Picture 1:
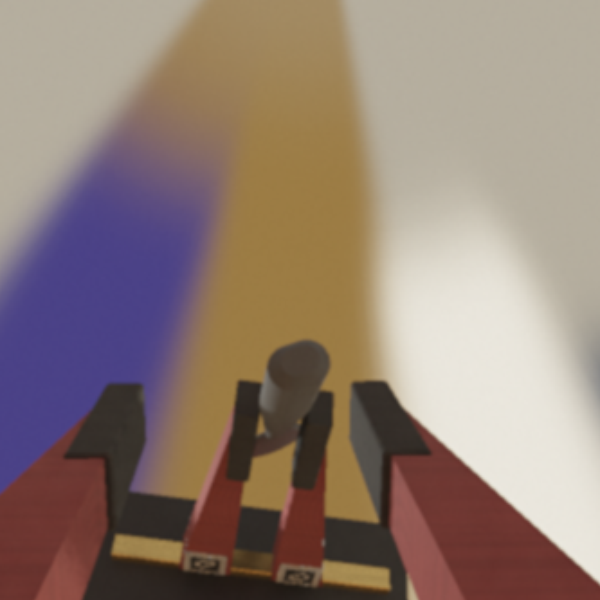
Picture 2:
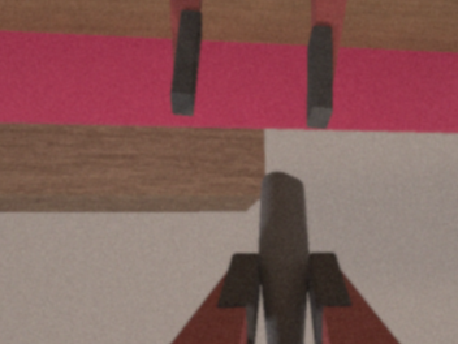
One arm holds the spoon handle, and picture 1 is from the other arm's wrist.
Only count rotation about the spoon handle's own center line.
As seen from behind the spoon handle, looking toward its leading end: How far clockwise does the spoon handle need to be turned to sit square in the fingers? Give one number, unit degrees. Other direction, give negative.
-27
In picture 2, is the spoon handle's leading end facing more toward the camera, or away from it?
away
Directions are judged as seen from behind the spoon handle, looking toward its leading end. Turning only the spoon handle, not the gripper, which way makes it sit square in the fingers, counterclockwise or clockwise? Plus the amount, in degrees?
27° counterclockwise
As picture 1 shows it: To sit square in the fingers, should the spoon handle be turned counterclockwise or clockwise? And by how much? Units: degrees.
27° clockwise
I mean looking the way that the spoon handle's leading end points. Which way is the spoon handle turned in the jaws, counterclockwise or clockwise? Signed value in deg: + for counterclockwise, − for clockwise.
-27
